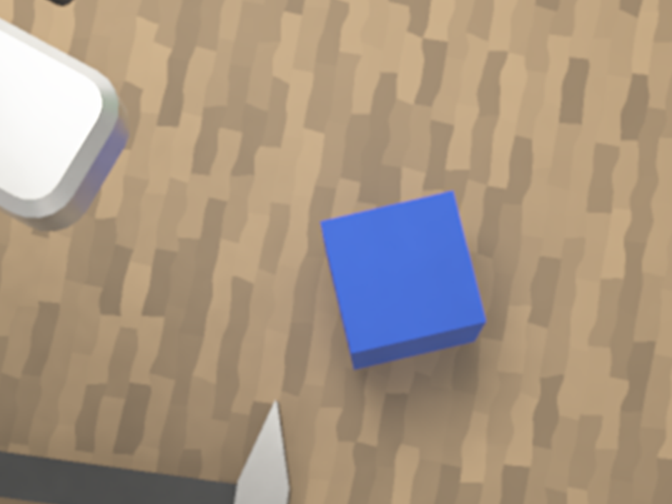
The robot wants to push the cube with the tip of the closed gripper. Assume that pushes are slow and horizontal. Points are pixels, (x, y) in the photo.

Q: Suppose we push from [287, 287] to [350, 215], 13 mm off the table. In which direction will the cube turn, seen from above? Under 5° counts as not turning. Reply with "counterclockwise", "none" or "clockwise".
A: clockwise
